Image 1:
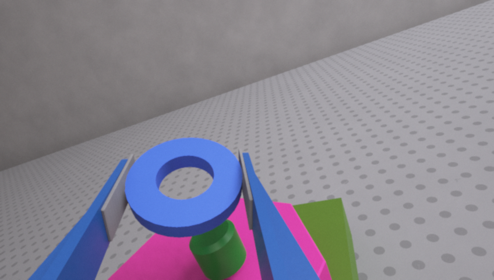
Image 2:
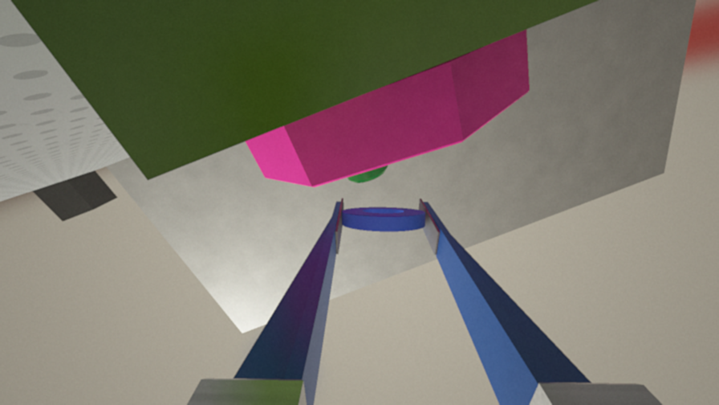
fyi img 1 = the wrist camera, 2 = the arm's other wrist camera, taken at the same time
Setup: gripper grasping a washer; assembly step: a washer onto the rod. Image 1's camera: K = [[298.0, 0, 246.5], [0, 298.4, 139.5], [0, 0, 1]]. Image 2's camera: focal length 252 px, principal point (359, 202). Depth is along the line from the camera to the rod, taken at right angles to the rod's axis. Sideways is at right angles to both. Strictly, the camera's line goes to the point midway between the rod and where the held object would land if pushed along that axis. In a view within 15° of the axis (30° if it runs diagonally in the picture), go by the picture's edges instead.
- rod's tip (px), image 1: (209, 231)
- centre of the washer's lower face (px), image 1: (187, 187)
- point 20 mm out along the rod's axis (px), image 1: (187, 187)
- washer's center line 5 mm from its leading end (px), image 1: (185, 178)
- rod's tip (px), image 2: (368, 174)
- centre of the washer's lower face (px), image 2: (383, 210)
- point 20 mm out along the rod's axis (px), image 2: (382, 214)
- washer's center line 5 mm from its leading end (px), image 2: (382, 221)
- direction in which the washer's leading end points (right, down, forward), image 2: [0.01, -1.00, -0.08]
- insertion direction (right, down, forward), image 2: [-0.33, -0.85, -0.41]
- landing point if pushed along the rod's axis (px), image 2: (369, 173)
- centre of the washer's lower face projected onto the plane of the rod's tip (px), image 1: (208, 229)
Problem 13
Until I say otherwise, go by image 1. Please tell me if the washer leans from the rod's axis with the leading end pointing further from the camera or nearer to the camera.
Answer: further
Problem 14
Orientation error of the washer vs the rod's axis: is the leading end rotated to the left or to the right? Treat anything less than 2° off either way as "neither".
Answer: left
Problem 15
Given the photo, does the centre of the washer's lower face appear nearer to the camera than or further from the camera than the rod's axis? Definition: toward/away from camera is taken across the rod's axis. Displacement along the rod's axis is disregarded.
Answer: further
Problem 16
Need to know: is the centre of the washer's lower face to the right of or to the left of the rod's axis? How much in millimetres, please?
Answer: 0.0 mm
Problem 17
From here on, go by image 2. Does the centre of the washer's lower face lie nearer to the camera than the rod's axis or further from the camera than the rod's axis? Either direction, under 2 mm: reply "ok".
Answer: ok
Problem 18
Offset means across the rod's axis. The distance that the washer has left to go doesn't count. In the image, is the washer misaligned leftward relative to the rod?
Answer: No
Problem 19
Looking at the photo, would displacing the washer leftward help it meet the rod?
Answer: Yes
